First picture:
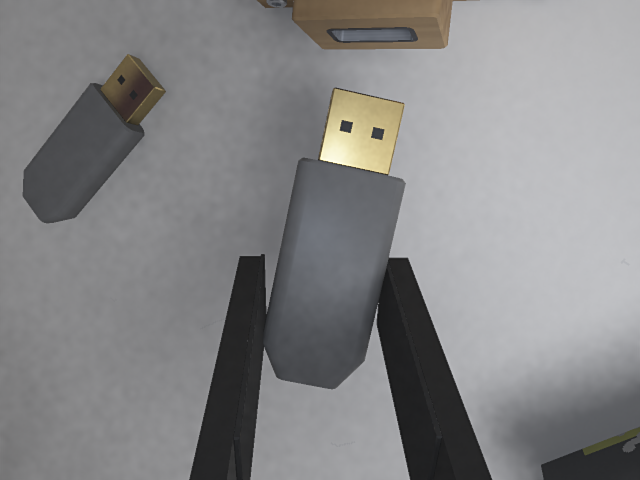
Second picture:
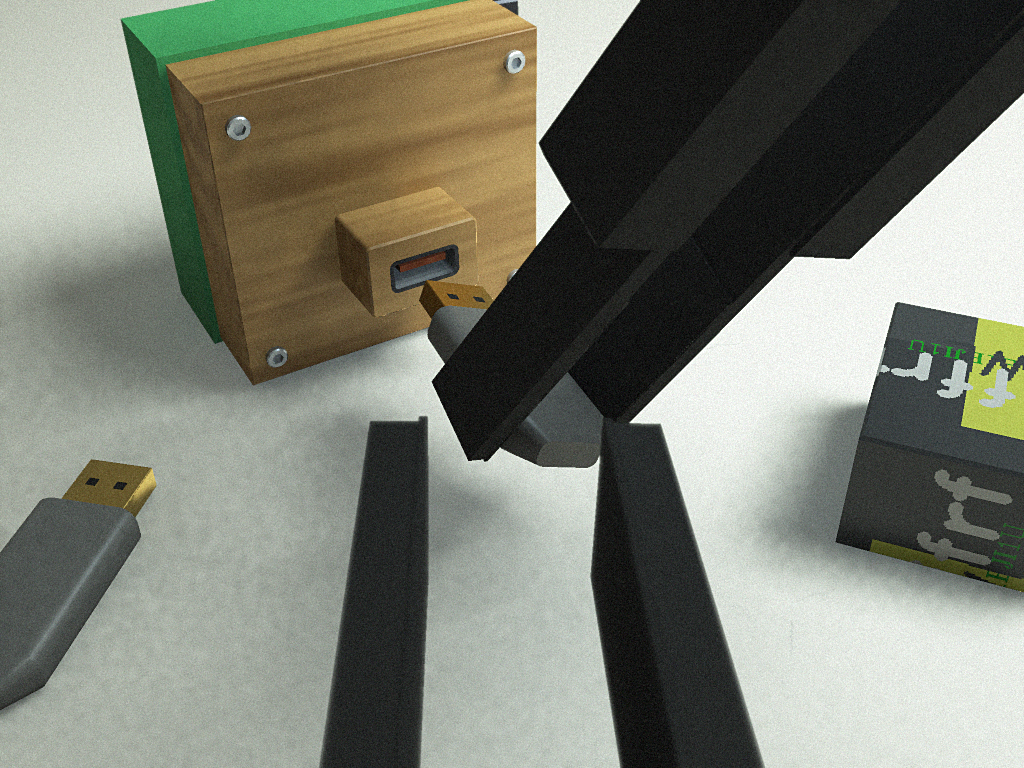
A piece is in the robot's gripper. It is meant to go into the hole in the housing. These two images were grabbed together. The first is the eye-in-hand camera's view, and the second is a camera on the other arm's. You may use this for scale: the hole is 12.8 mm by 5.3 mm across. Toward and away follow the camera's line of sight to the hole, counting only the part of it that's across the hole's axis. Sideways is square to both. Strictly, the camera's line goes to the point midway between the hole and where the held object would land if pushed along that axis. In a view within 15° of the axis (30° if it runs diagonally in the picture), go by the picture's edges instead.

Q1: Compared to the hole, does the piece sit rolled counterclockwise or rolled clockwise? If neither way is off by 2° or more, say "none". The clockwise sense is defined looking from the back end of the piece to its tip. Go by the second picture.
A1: Clockwise
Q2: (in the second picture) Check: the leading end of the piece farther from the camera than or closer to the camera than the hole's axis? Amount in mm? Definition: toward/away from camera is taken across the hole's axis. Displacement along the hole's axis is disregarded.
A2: 0 mm
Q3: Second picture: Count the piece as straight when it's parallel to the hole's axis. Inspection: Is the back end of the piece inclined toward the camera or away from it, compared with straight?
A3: The back end is inclined 4° toward the camera.
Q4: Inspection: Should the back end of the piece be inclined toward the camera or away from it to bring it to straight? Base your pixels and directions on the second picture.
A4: The back end should be inclined 4° away from the camera.
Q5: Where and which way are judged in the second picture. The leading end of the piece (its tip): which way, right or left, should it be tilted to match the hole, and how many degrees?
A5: Left, 5°
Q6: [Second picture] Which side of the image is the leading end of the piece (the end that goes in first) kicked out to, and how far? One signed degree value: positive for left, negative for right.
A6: -5°
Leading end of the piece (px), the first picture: x=367, y=97
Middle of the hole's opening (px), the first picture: x=372, y=35
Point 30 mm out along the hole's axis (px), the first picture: x=353, y=217
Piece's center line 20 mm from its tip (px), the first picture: x=342, y=214
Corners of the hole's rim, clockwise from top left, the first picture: x=330, y=30, x=408, y=28, x=413, y=40, x=339, y=41
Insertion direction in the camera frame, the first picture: [0.09, -0.99, -0.09]
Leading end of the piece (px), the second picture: x=451, y=293
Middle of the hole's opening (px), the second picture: x=425, y=268
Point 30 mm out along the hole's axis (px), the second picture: x=504, y=348
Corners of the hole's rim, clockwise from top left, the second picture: x=393, y=265, x=454, y=247, x=455, y=271, x=395, y=289
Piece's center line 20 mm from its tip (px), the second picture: x=493, y=350
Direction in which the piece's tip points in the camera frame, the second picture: [-0.39, -0.55, 0.74]
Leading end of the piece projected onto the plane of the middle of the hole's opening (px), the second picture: x=426, y=268
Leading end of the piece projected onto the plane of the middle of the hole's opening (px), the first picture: x=374, y=35
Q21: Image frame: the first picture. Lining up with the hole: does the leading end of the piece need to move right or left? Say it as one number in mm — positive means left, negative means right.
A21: 0
